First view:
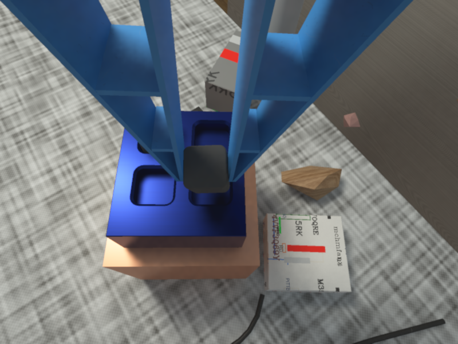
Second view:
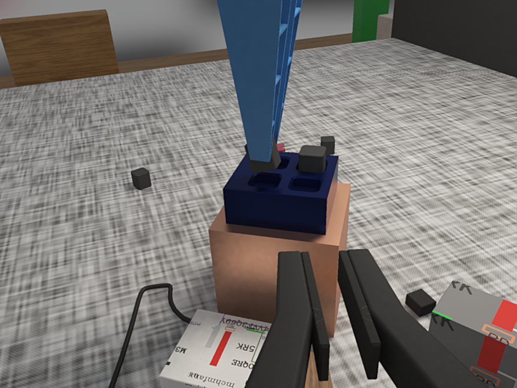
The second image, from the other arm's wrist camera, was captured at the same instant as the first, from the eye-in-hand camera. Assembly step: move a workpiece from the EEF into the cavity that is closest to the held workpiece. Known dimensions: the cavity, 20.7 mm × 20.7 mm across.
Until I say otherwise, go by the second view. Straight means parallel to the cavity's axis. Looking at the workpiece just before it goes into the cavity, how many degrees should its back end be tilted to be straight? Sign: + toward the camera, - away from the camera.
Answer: +9°
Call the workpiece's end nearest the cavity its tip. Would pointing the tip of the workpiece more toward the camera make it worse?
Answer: Yes
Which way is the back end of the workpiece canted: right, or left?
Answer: It's canted left.
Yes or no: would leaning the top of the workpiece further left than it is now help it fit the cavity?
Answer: no
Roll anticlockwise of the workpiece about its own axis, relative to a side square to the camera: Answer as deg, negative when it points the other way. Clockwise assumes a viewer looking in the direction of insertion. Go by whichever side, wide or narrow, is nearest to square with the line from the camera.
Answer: -19
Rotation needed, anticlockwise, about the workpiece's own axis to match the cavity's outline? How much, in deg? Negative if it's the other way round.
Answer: -1
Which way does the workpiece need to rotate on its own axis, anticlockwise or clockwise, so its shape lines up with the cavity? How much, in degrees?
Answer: 1 degree clockwise
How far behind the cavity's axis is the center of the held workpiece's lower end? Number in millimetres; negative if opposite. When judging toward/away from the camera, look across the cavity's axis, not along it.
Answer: -0.4
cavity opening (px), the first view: (210, 185)
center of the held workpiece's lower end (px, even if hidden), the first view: (210, 174)
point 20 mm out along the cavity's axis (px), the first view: (210, 169)
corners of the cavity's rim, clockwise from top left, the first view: (192, 167), (229, 168), (230, 203), (190, 203)
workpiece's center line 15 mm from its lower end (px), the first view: (206, 169)
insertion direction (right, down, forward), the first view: [-0.05, 0.41, 0.91]
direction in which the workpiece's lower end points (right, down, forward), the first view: [0.04, 0.15, 0.99]
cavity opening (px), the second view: (265, 179)
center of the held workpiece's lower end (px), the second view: (266, 167)
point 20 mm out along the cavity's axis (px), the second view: (264, 155)
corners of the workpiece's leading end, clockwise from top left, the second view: (258, 164), (281, 160), (275, 169), (252, 173)
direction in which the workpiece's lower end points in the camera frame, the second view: [0.28, 0.90, 0.34]
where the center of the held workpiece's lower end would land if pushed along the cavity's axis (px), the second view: (267, 180)
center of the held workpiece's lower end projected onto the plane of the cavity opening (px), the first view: (210, 182)
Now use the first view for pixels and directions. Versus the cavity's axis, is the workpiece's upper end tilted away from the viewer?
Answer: no
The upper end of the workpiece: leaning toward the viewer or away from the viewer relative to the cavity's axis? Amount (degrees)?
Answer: 16 degrees toward
